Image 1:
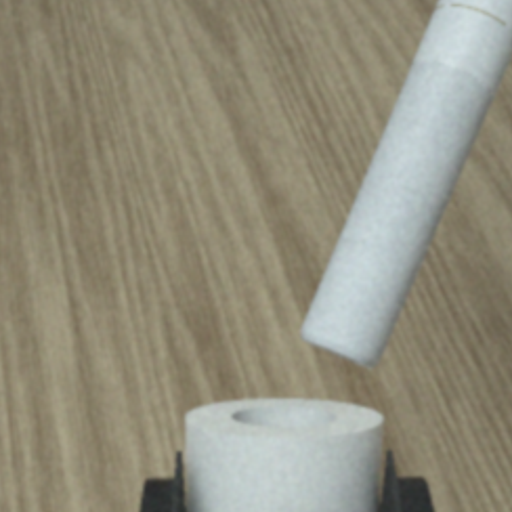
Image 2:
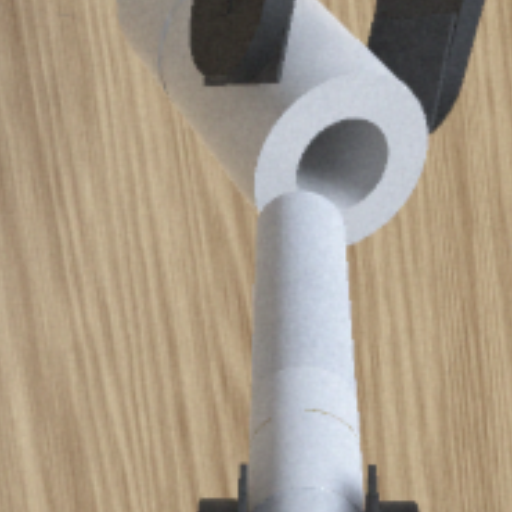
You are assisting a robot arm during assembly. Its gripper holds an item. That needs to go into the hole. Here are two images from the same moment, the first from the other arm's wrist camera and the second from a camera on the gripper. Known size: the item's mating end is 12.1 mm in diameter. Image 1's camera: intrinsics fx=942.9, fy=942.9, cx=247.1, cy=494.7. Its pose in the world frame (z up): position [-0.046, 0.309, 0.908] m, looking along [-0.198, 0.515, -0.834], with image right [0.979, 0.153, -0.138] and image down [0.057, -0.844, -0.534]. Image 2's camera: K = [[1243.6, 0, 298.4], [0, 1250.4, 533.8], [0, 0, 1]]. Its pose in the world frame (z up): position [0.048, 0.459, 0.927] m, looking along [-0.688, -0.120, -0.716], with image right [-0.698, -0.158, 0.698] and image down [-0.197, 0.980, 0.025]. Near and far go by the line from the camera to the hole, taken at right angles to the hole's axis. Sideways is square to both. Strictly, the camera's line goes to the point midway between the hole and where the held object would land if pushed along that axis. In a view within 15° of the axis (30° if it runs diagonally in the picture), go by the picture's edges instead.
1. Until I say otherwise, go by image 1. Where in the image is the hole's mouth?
x=283, y=416
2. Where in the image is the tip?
x=336, y=353
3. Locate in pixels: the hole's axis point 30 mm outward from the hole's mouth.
x=286, y=187
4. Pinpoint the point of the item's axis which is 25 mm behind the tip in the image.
x=408, y=186
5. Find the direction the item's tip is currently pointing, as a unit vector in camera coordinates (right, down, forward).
[-0.39, 0.91, 0.12]
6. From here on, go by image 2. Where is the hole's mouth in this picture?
x=342, y=166
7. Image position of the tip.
x=299, y=227
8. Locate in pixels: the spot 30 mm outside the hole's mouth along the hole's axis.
x=446, y=283
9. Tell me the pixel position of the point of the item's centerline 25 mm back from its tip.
x=302, y=334
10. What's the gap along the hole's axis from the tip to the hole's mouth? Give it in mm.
8 mm
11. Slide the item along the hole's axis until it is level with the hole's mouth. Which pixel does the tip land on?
x=277, y=199
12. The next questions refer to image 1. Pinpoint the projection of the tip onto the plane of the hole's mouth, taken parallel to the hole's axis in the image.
x=335, y=406
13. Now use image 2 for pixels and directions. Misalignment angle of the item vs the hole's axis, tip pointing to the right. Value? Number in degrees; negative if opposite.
17
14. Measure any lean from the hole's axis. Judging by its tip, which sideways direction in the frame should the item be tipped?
Left
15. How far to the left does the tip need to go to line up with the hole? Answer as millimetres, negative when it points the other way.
-10
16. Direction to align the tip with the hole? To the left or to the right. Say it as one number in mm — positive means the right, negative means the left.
10
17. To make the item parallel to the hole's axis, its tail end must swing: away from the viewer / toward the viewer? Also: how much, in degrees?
17° away
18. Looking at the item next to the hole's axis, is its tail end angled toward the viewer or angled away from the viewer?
Toward
